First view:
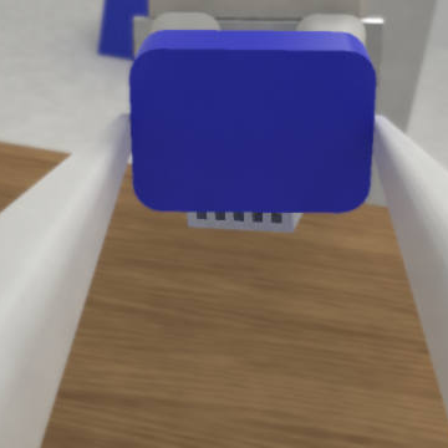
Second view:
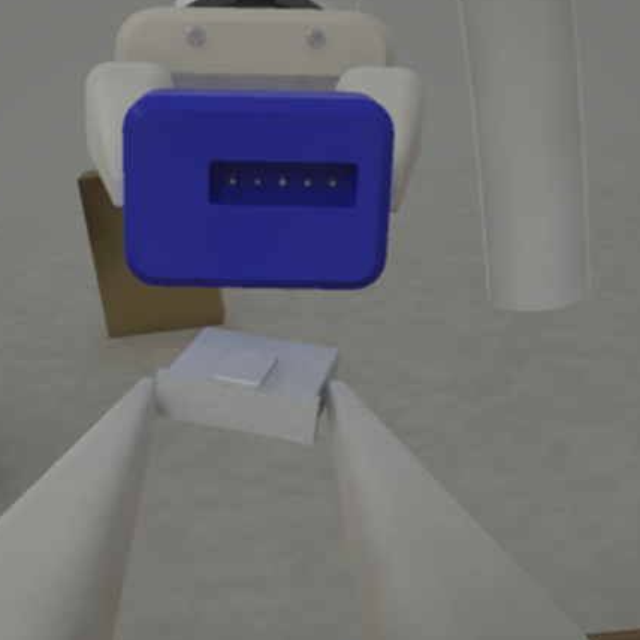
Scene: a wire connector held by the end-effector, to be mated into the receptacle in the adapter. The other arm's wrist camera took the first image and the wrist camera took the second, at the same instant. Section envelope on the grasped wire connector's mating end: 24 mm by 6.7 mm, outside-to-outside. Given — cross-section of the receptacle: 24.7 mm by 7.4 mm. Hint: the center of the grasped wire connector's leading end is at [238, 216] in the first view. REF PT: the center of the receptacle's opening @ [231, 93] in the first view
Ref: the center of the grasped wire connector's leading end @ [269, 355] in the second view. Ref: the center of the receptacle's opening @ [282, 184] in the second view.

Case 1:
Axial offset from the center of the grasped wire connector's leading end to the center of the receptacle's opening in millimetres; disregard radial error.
3 mm

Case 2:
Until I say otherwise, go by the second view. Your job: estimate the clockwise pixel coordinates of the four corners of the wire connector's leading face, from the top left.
[204, 325], [340, 348], [336, 384], [202, 361]

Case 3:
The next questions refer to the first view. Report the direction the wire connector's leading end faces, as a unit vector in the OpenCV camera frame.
[-0.24, 0.26, -0.94]

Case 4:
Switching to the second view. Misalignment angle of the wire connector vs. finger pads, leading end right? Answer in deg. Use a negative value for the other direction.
14.4

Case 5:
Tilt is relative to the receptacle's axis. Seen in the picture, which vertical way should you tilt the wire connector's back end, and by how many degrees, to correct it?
Up, 2.5°

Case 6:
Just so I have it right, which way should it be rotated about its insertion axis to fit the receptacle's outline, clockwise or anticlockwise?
Anticlockwise

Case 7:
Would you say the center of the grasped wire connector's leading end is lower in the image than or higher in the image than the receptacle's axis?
Lower

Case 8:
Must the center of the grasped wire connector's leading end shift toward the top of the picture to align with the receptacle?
Yes

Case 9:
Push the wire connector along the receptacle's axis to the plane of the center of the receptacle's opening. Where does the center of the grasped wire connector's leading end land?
[269, 349]

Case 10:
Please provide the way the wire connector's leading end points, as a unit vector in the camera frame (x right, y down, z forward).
[0.26, -0.36, 0.90]

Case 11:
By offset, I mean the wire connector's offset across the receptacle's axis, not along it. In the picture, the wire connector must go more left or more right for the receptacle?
More right

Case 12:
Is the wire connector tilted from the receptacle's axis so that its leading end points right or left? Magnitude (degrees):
Right, 14.4 deg

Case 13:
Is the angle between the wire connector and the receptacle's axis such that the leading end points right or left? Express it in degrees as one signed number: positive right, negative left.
14.4

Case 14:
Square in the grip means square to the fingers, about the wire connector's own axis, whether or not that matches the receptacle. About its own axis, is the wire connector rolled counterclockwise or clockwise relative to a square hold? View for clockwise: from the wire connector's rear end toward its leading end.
Clockwise

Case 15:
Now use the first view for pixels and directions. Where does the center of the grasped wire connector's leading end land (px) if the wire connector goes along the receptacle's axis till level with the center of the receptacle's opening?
[238, 222]

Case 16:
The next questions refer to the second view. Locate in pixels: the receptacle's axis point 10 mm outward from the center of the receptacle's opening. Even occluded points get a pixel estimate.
[284, 194]

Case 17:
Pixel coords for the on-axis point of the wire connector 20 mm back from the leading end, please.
[240, 400]

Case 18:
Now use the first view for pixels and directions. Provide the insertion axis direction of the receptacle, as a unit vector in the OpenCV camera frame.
[0.01, 0.31, -0.95]

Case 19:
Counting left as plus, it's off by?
-3 mm

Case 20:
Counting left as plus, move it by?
3 mm

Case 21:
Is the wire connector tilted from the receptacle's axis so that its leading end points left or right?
Left

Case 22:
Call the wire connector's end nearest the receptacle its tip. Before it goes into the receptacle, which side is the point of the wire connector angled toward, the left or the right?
It's angled toward the left.
